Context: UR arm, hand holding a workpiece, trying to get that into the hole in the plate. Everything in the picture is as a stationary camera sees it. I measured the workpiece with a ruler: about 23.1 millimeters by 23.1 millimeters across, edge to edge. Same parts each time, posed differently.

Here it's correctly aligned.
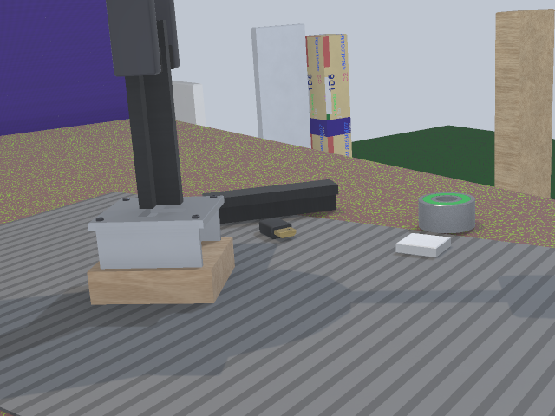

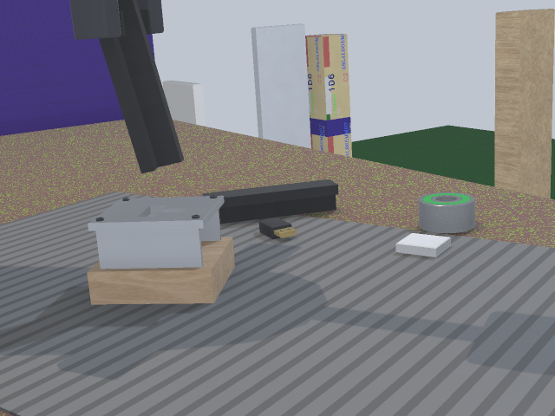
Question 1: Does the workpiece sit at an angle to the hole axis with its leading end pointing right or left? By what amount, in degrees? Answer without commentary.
right, 11°
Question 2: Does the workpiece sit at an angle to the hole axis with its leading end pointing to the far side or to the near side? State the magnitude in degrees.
0°
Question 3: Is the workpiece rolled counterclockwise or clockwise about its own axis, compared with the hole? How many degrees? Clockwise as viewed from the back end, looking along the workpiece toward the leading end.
clockwise, 1°
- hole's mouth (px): (164, 210)
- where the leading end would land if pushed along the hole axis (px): (169, 207)
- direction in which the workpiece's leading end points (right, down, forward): [0.25, 0.93, 0.27]
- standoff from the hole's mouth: 27.2 mm

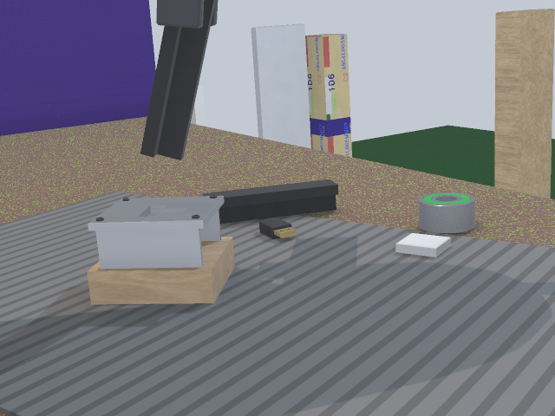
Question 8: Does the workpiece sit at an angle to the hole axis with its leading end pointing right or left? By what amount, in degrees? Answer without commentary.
left, 16°
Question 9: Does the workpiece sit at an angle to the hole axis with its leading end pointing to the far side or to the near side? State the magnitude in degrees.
far side, 8°
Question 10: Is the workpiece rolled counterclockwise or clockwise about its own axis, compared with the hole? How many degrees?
counterclockwise, 1°
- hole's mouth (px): (164, 210)
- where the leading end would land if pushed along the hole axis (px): (168, 206)
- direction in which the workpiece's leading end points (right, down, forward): [-0.23, 0.92, 0.31]
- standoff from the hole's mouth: 32.8 mm

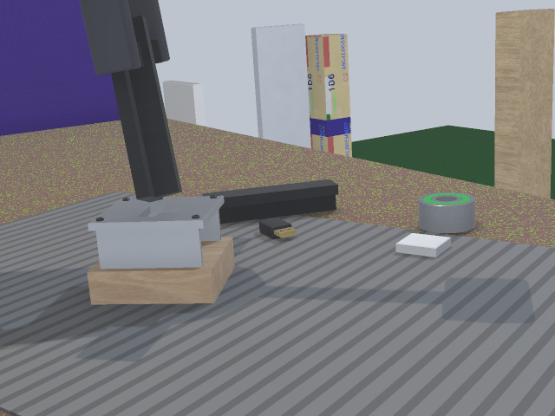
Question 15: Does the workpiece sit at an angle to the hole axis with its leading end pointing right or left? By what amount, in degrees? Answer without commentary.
right, 6°
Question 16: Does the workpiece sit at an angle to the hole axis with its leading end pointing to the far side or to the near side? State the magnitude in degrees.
near side, 21°
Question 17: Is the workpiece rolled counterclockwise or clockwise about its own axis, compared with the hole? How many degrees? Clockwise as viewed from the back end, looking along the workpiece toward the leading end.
0°
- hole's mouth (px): (164, 210)
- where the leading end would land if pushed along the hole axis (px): (164, 216)
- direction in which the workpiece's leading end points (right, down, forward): [0.22, 0.97, -0.10]
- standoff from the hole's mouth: 12.4 mm

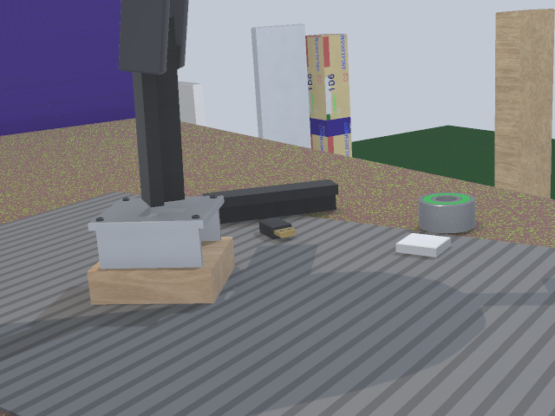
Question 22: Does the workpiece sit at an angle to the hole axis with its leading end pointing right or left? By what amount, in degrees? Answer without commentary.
left, 2°
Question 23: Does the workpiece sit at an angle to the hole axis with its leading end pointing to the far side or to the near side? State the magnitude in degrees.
far side, 1°
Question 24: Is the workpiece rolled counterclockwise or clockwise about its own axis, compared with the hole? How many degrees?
counterclockwise, 31°
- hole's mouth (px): (164, 210)
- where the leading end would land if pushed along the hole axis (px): (165, 210)
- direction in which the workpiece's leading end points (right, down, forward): [0.03, 0.97, 0.25]
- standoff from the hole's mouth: 6.4 mm

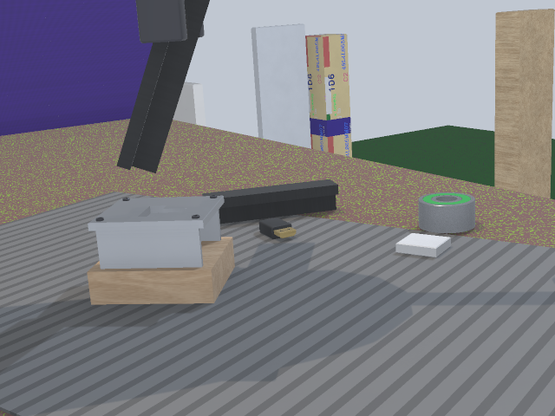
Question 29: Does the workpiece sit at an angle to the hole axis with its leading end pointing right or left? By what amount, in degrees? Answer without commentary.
left, 22°
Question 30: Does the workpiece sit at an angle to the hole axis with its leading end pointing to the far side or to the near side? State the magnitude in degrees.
far side, 8°
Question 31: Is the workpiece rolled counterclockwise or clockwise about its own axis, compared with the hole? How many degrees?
counterclockwise, 13°
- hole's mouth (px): (164, 210)
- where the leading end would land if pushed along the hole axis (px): (142, 210)
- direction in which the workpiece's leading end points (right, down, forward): [-0.33, 0.90, 0.29]
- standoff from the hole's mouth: 27.8 mm

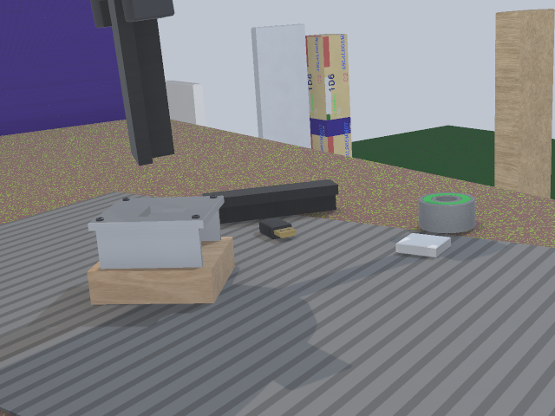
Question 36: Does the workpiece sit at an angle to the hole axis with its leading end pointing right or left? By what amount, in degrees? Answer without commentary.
right, 2°
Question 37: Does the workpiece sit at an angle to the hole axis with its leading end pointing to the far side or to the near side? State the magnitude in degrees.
far side, 11°
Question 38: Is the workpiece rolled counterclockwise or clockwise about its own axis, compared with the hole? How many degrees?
counterclockwise, 28°
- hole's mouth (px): (164, 210)
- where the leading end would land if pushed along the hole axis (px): (160, 211)
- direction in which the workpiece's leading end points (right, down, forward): [0.06, 0.90, 0.42]
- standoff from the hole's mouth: 34.5 mm

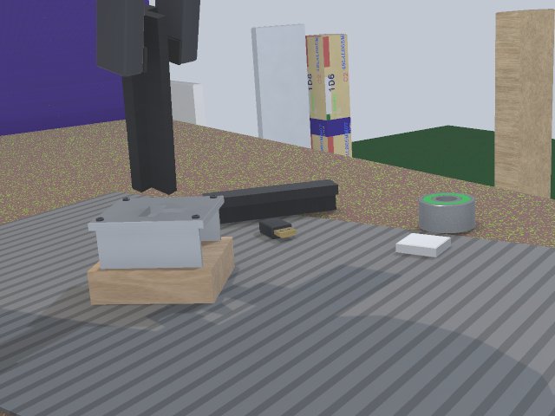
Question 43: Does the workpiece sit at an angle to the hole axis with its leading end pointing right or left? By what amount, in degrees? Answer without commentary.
left, 1°
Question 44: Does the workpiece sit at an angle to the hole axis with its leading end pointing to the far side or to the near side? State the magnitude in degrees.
far side, 17°
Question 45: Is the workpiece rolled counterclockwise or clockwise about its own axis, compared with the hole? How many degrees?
clockwise, 30°
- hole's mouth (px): (164, 210)
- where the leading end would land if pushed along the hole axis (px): (161, 208)
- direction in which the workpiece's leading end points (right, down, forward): [-0.02, 0.86, 0.51]
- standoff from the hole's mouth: 13.4 mm
